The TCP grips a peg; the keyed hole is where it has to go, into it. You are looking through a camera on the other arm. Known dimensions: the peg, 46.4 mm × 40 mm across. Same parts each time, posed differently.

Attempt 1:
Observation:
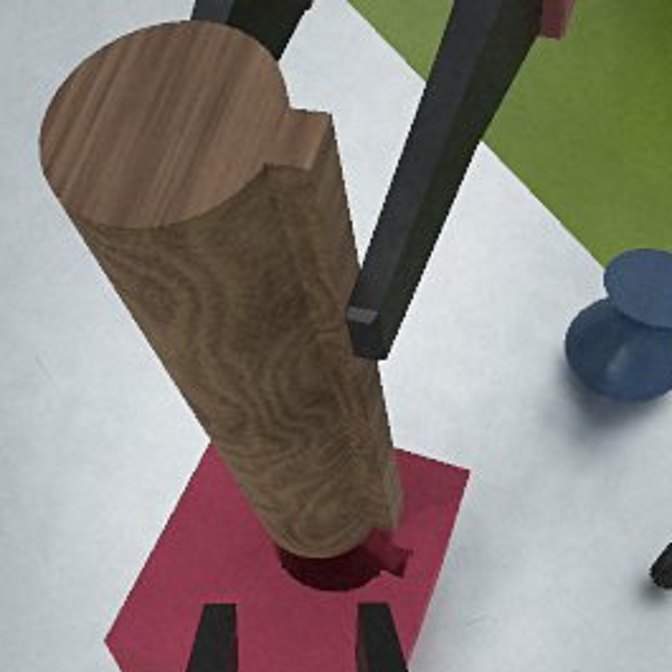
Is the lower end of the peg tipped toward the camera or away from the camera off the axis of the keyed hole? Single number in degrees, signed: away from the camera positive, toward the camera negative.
10
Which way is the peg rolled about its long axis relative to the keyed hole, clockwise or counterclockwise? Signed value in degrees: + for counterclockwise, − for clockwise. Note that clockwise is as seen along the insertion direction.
2
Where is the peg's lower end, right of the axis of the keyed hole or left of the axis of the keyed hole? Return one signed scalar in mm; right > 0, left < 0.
-4.6
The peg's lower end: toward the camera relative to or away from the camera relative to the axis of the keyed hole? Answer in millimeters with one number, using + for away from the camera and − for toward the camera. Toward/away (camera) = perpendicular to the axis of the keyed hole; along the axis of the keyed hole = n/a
1.3
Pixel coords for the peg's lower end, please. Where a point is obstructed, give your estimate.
[321, 499]
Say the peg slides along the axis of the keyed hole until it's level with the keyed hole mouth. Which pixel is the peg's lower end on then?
[320, 535]

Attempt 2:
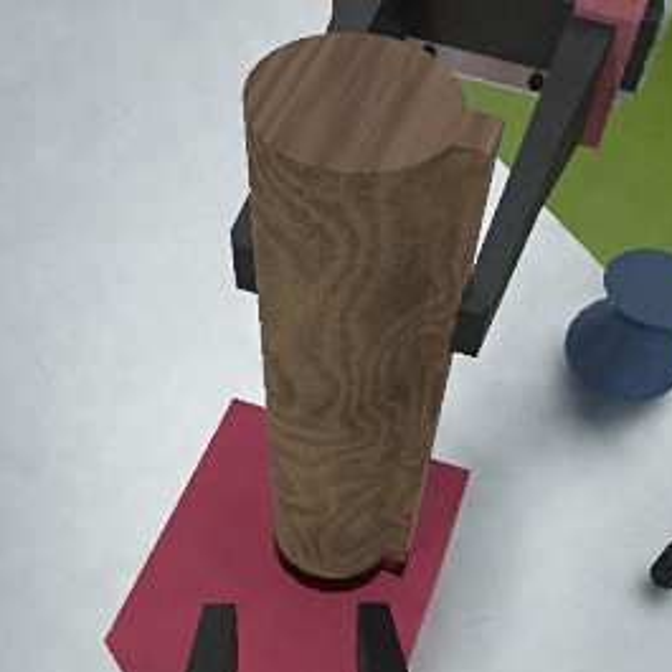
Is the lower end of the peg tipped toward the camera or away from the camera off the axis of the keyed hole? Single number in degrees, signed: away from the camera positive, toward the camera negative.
0
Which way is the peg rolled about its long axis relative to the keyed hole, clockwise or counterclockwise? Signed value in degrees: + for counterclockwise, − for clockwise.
0
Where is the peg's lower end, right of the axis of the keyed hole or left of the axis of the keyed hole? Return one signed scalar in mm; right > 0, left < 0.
0.0
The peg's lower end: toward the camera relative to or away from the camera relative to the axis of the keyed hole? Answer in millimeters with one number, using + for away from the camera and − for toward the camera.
0.0
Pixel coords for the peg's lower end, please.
[334, 525]
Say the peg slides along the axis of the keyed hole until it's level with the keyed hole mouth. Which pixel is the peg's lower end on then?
[333, 538]

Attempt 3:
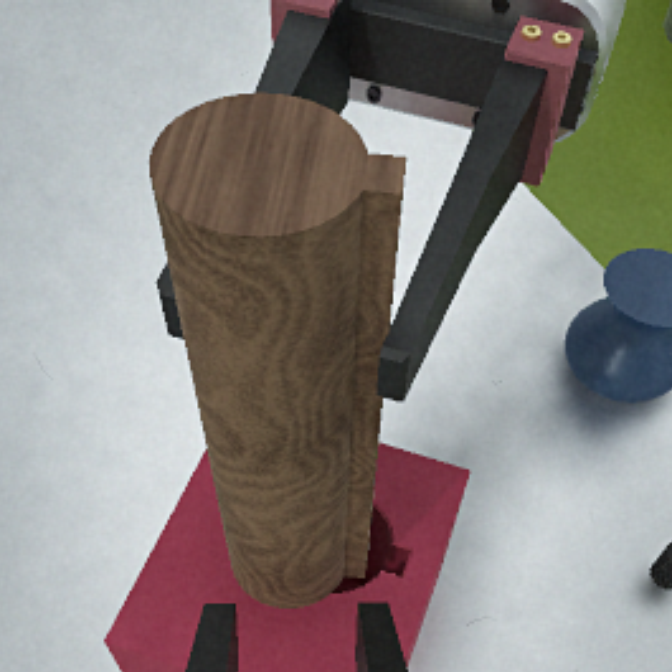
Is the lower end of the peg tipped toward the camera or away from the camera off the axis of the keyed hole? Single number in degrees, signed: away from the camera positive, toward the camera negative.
0
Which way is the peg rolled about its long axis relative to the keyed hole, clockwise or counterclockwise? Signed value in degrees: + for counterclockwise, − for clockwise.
13
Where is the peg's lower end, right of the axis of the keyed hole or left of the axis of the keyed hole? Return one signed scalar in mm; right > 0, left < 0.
-15.1
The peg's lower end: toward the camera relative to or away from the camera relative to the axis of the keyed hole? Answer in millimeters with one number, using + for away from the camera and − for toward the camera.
-7.5
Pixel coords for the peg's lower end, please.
[289, 556]
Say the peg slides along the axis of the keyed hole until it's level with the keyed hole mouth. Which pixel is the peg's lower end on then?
[289, 557]

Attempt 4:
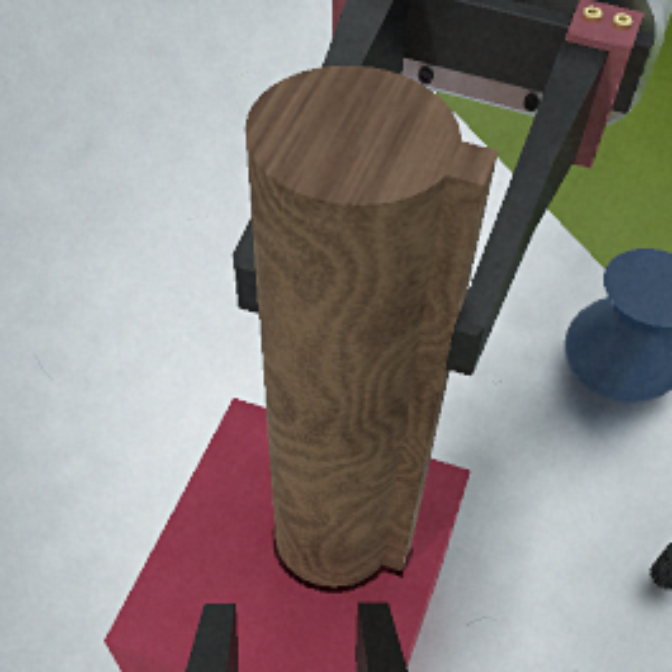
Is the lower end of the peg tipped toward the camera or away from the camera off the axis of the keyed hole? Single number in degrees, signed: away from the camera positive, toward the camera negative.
0
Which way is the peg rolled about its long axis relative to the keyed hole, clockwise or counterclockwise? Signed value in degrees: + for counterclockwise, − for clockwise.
0
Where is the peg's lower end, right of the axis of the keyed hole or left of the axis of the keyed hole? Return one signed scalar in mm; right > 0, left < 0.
0.0
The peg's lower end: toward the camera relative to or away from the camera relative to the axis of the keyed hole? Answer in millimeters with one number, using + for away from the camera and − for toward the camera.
0.0
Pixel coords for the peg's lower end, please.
[333, 535]
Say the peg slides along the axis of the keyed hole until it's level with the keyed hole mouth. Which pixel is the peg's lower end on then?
[333, 538]

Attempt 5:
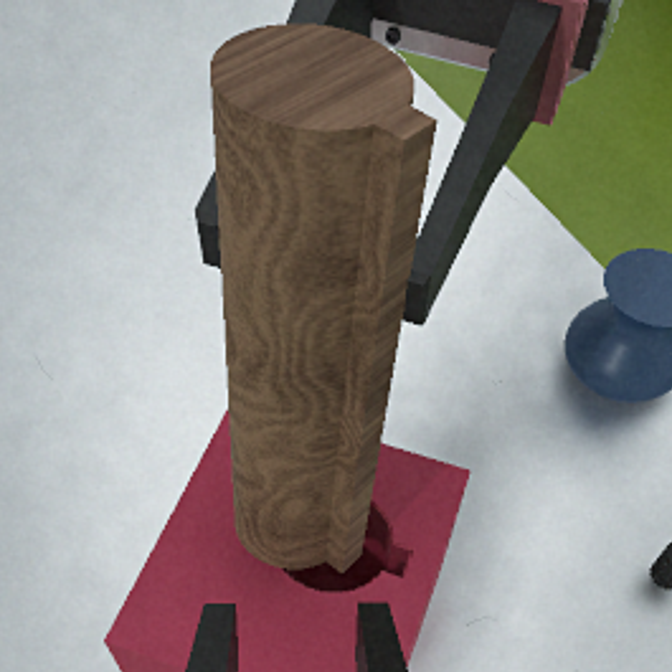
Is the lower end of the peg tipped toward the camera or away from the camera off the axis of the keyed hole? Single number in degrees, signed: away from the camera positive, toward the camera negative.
-5
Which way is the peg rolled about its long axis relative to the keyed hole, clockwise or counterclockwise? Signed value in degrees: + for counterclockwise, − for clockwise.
-20
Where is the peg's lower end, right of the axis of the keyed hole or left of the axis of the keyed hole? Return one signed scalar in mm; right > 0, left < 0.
-14.1
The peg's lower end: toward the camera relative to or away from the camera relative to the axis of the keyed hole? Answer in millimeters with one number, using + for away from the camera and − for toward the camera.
5.6
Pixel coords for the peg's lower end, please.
[292, 521]
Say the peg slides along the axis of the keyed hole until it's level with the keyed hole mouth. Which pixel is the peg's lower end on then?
[293, 524]

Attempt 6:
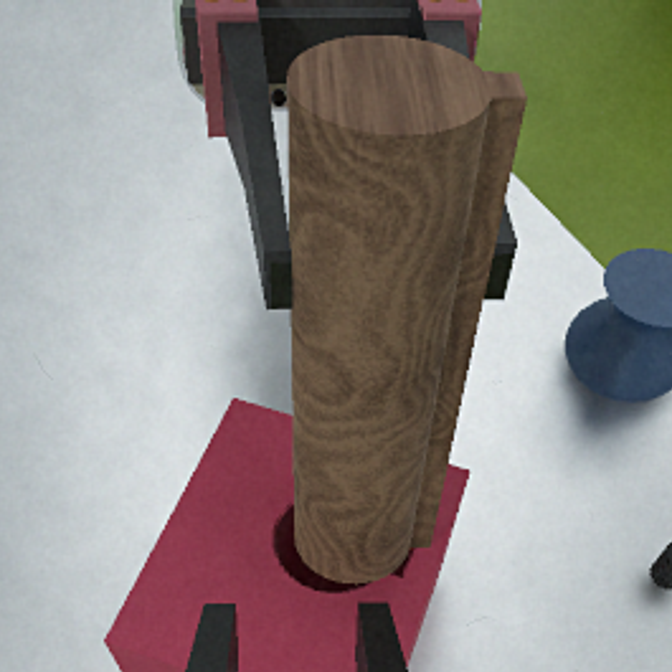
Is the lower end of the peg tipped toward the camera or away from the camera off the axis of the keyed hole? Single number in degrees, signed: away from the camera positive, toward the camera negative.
-7
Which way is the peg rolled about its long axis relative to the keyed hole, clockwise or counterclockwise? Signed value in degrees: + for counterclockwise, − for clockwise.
22
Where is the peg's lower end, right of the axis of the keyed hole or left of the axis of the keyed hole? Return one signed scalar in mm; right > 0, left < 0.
6.6
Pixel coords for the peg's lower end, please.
[352, 536]
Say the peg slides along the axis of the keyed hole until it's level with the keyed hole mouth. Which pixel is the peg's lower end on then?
[352, 540]

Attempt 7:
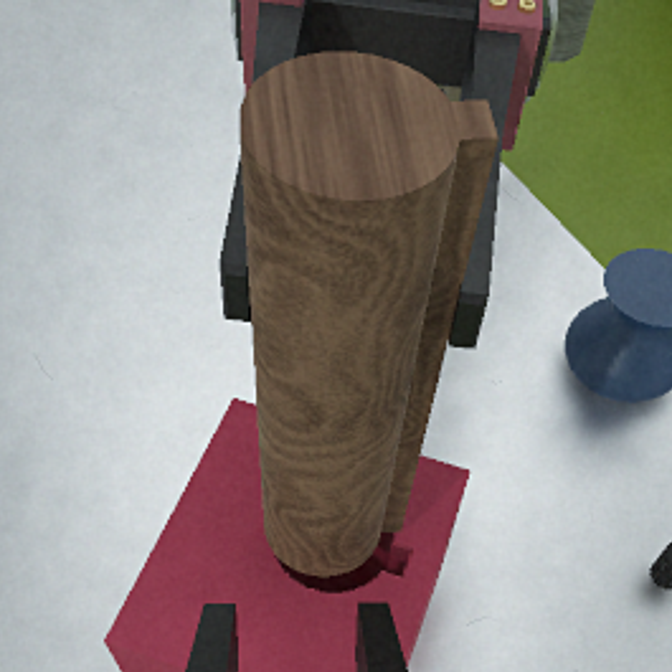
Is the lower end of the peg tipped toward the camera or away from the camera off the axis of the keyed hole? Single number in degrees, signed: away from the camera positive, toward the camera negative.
2
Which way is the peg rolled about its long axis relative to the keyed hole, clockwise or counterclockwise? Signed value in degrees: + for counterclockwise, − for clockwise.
26
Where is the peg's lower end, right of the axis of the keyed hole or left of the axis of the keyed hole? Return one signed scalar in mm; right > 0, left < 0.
-3.8
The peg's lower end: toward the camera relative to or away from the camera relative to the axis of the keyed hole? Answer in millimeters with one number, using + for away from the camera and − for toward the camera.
2.3
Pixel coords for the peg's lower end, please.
[322, 524]
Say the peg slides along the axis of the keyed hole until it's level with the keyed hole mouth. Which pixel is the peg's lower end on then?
[322, 532]

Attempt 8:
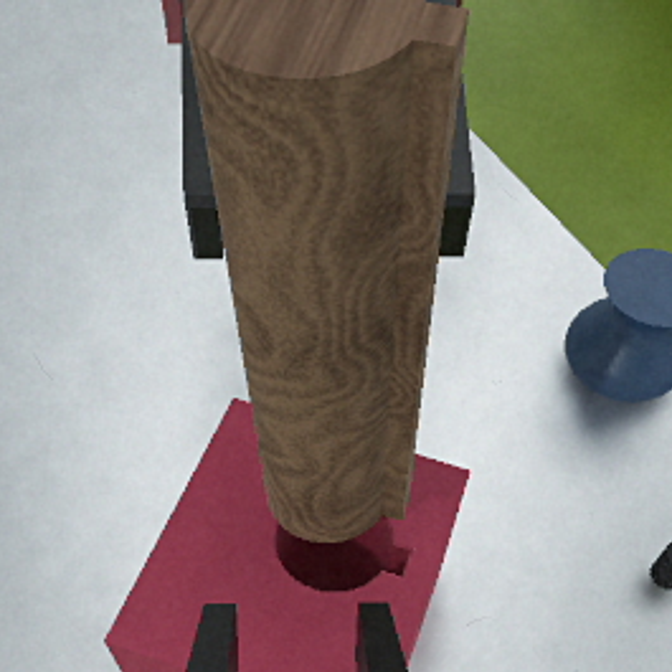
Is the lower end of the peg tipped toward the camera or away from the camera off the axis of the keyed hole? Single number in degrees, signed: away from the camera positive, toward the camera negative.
1
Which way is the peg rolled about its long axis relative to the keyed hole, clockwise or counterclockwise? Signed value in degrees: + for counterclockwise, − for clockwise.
4
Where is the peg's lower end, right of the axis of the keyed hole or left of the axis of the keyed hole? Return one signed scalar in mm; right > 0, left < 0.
-2.8
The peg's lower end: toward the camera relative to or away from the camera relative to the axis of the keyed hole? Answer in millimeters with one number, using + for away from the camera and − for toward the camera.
5.5
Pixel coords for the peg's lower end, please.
[327, 489]
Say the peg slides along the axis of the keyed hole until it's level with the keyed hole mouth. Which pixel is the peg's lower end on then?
[326, 525]
